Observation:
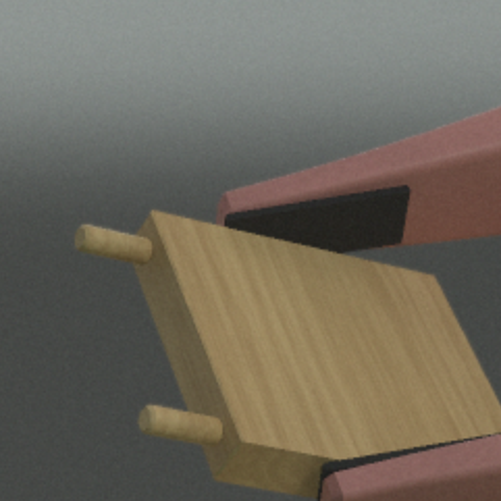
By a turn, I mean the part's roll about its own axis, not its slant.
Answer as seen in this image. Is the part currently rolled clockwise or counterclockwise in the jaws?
counterclockwise
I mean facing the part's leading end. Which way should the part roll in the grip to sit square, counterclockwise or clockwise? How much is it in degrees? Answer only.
3° clockwise
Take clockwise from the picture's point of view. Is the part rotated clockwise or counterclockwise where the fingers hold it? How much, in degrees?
3° counterclockwise
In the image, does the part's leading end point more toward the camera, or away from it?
toward
